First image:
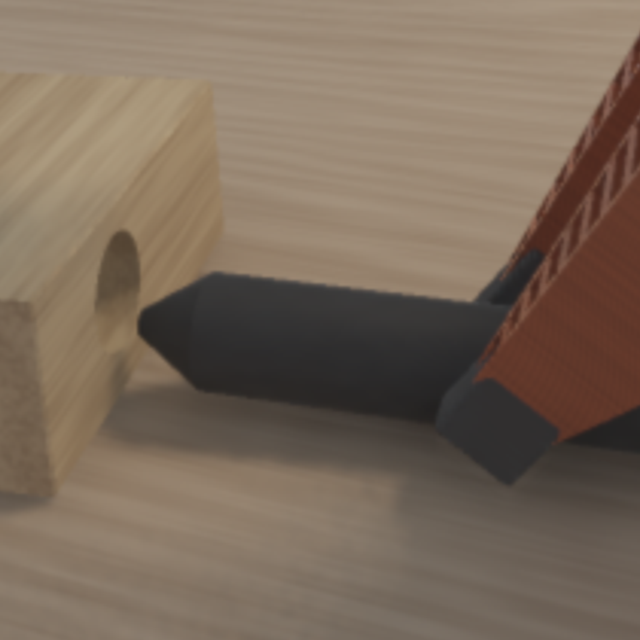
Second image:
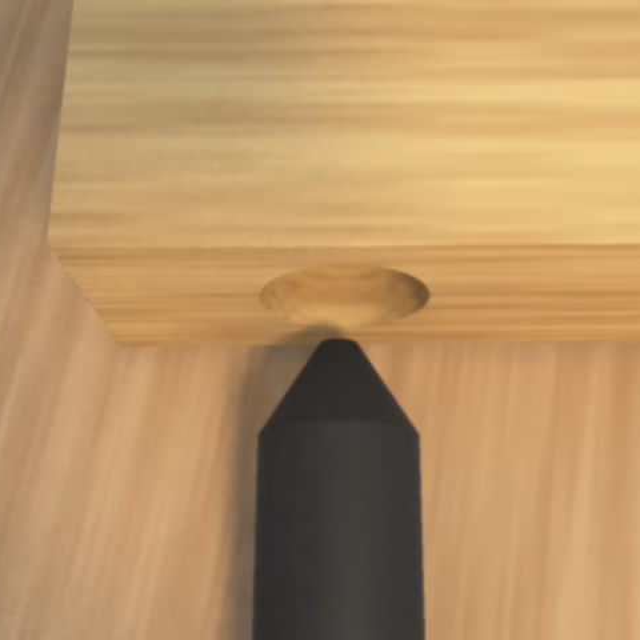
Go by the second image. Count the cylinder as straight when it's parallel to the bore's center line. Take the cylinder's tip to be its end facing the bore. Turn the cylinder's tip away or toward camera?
away
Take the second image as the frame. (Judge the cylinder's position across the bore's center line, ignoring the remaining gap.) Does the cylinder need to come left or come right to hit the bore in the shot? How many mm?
Right, 1 mm
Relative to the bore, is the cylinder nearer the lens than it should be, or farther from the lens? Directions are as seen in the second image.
Farther
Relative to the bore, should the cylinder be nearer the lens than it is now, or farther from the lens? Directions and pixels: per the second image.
Nearer
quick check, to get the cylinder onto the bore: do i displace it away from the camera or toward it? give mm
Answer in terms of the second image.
toward the camera, 5 mm
